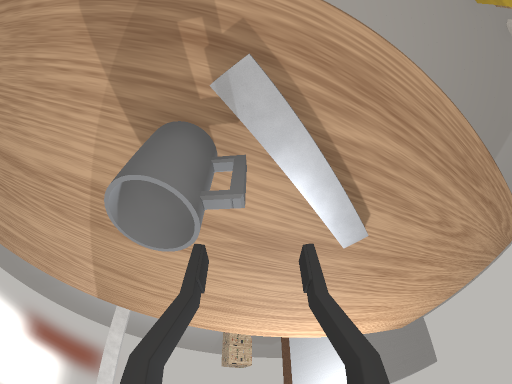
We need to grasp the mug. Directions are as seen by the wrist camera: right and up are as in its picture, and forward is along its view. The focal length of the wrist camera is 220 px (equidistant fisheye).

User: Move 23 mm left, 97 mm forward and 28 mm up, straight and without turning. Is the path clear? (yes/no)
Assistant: no
